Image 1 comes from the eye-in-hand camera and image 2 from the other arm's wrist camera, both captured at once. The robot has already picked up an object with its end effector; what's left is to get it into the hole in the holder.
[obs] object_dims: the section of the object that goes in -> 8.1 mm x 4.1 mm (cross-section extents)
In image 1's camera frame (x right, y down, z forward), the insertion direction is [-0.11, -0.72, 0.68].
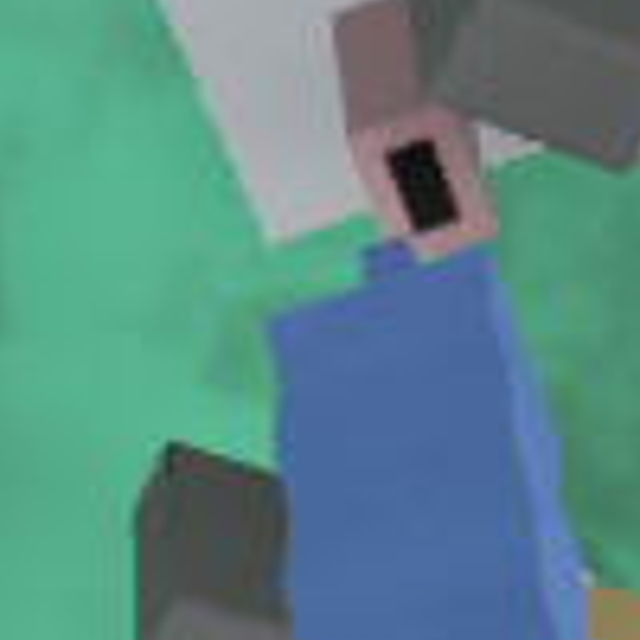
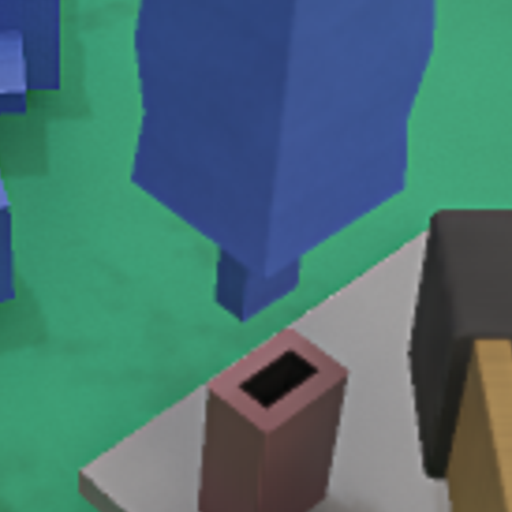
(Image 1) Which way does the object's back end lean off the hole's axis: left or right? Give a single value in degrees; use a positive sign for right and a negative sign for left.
0
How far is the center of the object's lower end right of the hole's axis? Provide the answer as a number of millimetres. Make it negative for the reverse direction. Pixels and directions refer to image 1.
-3.1
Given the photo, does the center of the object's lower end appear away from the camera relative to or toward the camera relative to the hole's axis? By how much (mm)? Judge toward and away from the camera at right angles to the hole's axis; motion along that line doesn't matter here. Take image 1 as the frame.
1.8 mm away
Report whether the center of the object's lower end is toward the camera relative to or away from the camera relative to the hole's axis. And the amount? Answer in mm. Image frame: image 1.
1.8 mm away
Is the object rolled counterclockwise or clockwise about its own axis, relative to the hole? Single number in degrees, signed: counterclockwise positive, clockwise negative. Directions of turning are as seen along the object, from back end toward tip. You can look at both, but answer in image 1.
-1
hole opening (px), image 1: (422, 186)
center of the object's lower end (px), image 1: (398, 280)
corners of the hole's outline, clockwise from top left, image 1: (381, 153), (431, 135), (463, 219), (414, 236)
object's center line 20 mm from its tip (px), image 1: (419, 422)
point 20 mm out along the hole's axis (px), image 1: (444, 318)
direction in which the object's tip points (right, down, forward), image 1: [-0.11, -0.72, 0.68]
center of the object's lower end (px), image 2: (256, 295)
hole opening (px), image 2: (278, 378)
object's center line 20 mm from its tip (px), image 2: (273, 141)
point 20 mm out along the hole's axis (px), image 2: (297, 239)
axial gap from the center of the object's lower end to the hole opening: 10.6 mm
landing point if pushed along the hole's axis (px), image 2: (248, 365)
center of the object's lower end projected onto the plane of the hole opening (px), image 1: (388, 211)
